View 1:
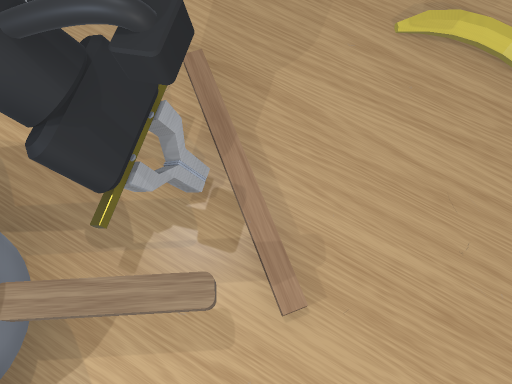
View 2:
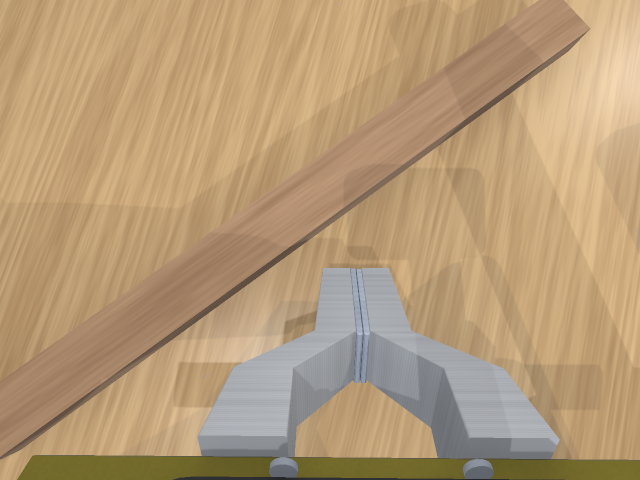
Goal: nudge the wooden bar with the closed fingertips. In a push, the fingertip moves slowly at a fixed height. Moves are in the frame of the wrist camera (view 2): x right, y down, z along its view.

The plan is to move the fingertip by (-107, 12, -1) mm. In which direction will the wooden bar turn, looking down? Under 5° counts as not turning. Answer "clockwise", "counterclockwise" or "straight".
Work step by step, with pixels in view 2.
The push goes from (354, 291) to (24, 330).
In view 2, it goes mostly left.
The center of mass is at (297, 211).
The push's line passes below the center of mass.
Pushing left, below the center of mass, turns it clockwise.
Answer: clockwise

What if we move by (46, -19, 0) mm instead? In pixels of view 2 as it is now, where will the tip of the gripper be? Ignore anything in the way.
(496, 233)

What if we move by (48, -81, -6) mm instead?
(511, 34)

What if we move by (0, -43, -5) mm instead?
(356, 155)

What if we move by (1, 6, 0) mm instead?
(357, 309)

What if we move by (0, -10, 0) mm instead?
(354, 261)
